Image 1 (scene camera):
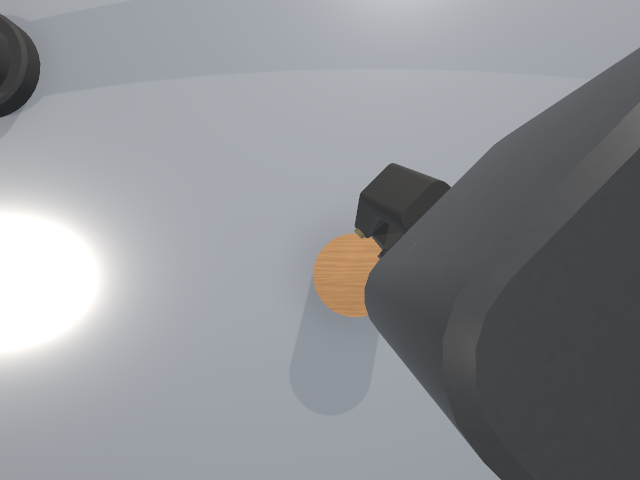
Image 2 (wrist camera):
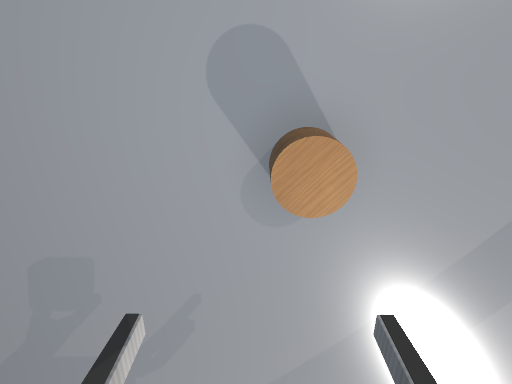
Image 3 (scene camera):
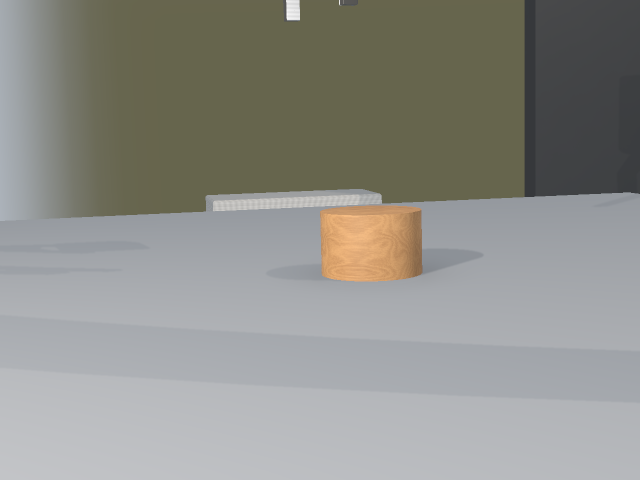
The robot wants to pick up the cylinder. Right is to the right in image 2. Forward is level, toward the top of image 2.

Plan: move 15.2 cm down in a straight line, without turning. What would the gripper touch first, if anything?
The cylinder
